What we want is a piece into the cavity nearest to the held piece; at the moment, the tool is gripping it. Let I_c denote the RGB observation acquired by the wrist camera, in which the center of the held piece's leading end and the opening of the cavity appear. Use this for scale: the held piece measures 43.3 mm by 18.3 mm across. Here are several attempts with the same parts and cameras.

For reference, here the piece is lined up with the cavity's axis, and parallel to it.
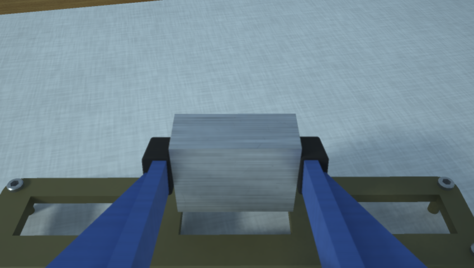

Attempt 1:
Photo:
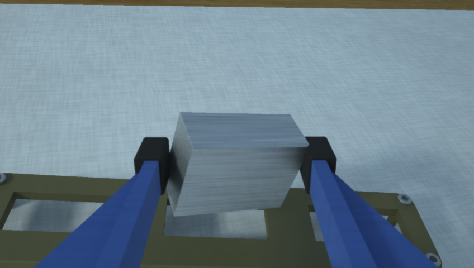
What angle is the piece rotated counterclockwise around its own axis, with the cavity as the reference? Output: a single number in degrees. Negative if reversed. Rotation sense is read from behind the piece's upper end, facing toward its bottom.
+16

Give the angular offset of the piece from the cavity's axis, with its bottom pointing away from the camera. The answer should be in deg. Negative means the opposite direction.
-2
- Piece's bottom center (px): (222, 193)
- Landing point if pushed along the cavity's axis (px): (216, 231)

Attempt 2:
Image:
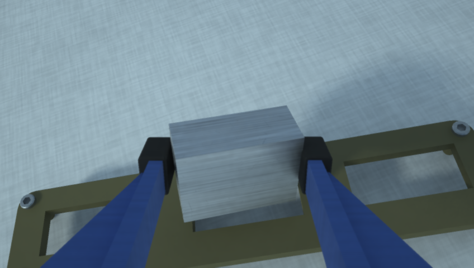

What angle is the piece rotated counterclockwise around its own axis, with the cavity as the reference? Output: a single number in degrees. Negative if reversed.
+9

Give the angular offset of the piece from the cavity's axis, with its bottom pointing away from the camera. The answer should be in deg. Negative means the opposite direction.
-14
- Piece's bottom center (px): (235, 193)
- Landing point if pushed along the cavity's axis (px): (239, 202)

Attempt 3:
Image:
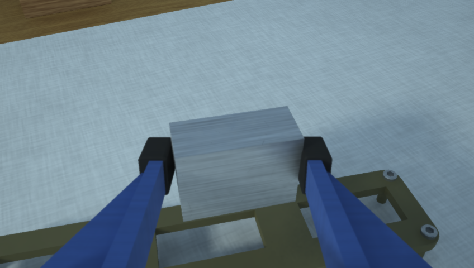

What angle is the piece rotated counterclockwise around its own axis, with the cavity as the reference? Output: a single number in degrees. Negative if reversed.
0

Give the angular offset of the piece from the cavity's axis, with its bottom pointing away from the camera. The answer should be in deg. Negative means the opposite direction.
+1
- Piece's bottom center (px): (235, 193)
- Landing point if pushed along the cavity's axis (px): (235, 232)

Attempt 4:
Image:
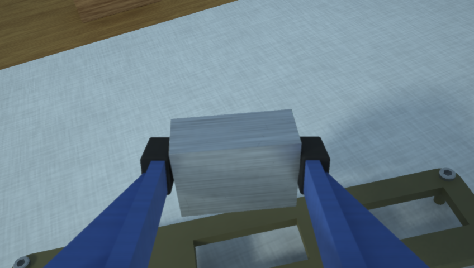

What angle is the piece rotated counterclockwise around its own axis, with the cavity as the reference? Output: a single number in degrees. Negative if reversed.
-4
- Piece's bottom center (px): (237, 193)
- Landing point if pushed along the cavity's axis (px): (243, 227)

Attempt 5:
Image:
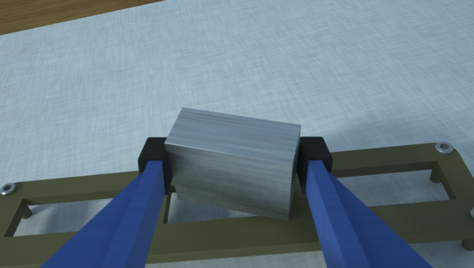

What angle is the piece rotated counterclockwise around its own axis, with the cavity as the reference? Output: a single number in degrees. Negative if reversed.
-15

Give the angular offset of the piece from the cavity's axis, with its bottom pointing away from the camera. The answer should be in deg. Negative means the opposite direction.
+6
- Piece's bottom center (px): (237, 191)
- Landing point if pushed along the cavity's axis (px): (238, 197)

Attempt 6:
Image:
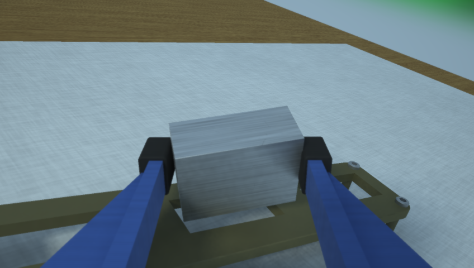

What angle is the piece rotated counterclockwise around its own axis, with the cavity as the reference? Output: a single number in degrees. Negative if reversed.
-17

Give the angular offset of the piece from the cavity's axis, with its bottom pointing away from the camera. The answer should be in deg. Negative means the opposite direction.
+18
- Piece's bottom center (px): (235, 193)
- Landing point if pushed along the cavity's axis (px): (229, 213)

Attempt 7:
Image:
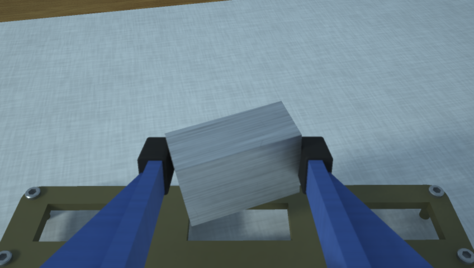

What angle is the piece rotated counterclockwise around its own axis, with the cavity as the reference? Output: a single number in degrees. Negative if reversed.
+17

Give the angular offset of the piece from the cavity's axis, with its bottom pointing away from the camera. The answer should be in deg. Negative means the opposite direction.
+4
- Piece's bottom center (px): (239, 191)
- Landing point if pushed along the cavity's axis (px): (239, 228)
